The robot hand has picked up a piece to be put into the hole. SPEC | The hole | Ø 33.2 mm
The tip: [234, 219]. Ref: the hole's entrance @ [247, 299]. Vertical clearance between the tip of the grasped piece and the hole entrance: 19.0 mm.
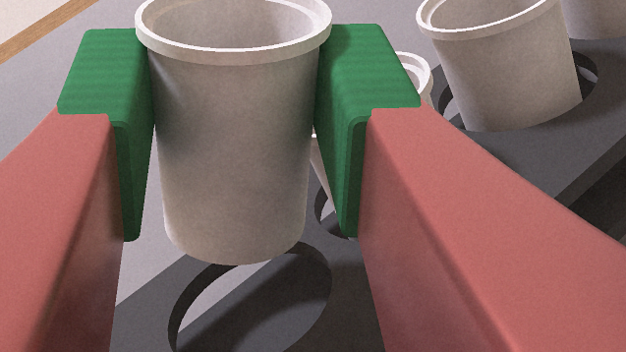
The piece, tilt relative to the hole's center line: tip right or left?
left
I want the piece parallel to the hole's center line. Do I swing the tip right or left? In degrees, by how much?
21.6° right
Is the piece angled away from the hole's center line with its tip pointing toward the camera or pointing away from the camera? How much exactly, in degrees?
8.7° away
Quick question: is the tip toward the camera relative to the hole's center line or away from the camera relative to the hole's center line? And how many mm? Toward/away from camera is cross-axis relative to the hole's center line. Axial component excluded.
3.8 mm toward
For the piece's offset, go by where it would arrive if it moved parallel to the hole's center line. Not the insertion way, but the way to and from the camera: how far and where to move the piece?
3.8 mm farther from the camera
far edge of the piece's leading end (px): [217, 182]
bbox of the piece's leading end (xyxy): [164, 180, 304, 265]
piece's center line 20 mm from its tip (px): [233, 118]
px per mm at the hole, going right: 5.4
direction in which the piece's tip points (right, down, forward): [0.02, 0.89, 0.45]
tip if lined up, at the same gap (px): [205, 222]
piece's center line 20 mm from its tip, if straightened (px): [185, 125]
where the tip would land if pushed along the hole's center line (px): [275, 299]
